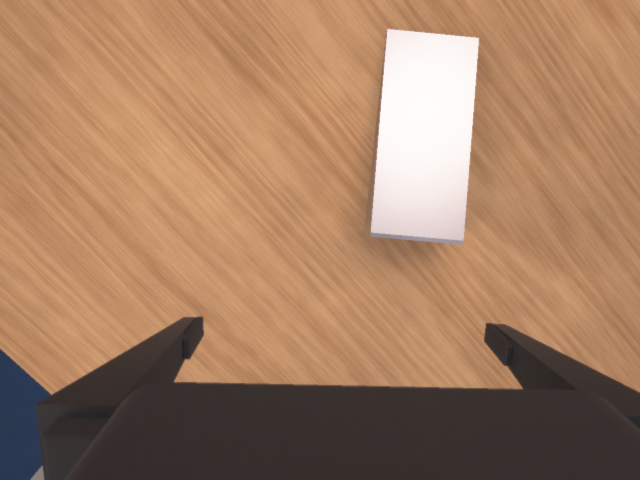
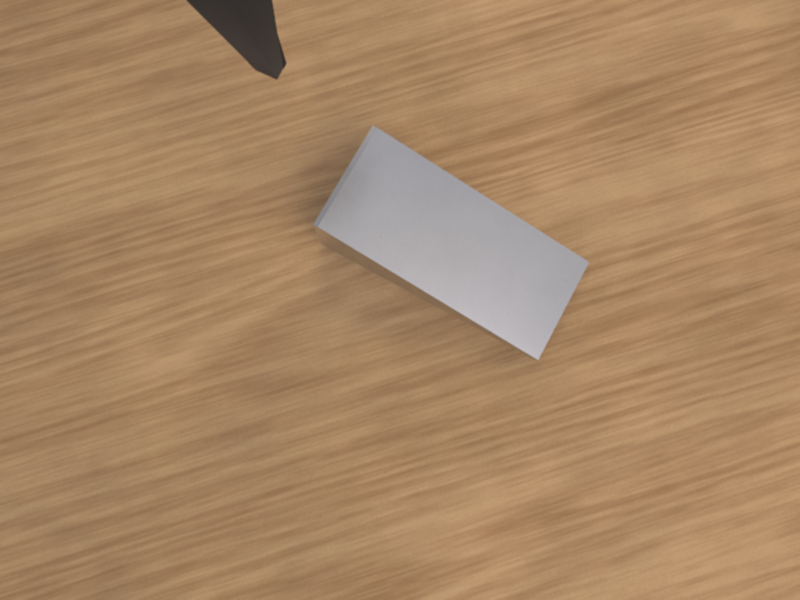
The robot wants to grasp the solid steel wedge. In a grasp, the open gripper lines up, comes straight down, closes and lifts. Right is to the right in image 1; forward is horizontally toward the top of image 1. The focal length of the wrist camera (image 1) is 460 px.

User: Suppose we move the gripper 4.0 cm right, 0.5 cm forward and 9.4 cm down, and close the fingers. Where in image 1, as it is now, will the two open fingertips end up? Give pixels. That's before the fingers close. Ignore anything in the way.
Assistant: (328, 241) and (498, 246)

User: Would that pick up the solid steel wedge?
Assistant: No.

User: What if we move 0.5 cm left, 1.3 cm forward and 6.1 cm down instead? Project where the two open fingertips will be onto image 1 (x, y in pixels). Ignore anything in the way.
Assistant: (224, 241) and (424, 246)

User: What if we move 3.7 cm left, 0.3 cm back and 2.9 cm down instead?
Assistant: (121, 302) and (354, 307)

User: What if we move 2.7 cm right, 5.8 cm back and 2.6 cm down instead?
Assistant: (296, 439) and (517, 443)

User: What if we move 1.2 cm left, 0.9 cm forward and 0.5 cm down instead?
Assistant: (166, 293) and (442, 299)
